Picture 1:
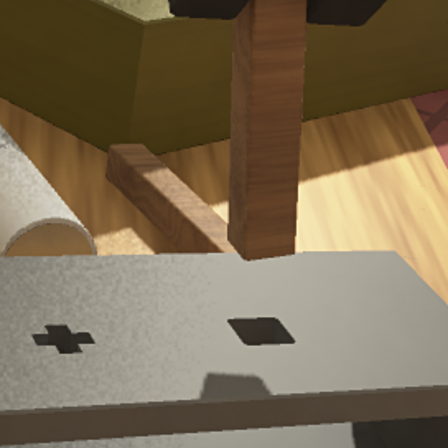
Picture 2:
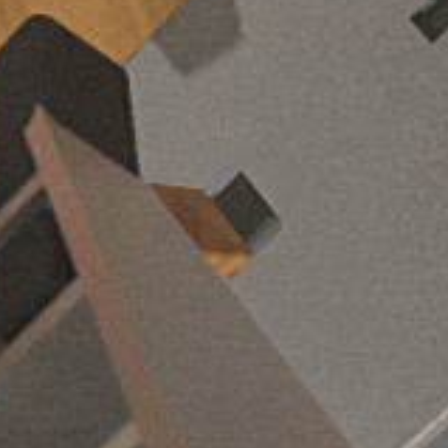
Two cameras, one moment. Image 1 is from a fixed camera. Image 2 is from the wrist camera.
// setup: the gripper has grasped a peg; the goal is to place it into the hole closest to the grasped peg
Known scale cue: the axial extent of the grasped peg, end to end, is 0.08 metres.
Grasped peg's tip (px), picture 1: (261, 245)
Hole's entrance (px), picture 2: (228, 220)
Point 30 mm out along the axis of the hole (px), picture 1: (296, 134)
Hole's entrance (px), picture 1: (261, 331)
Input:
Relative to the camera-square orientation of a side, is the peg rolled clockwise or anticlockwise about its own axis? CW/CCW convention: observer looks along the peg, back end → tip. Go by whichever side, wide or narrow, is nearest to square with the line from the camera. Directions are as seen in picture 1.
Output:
Anticlockwise
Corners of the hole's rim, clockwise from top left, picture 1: (225, 318), (276, 317), (297, 343), (245, 345)
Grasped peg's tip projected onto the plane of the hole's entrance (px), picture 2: (256, 242)
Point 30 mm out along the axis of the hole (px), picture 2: (55, 236)
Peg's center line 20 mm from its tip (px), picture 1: (266, 112)
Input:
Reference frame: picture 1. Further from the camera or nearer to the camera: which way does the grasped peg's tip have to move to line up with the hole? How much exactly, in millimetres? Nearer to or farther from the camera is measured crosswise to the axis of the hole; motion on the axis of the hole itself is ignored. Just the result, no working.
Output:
2.6 mm nearer
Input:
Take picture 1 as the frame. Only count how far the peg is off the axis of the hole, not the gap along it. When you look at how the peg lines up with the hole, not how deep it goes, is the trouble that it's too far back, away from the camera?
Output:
Yes
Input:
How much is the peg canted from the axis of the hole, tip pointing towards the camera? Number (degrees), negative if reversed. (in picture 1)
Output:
-3
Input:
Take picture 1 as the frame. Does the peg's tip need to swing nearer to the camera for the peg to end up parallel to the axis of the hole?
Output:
Yes
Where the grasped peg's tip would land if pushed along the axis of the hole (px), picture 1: (248, 320)
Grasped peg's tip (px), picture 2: (193, 249)
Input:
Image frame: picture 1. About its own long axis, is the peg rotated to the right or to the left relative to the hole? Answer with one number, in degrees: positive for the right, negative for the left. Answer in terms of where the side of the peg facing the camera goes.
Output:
0
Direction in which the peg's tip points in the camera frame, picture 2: [0.46, 0.10, 0.88]
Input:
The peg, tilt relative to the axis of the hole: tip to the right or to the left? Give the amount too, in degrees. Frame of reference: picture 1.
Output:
7° right
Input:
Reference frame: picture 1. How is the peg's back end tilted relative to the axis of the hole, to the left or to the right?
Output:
Left
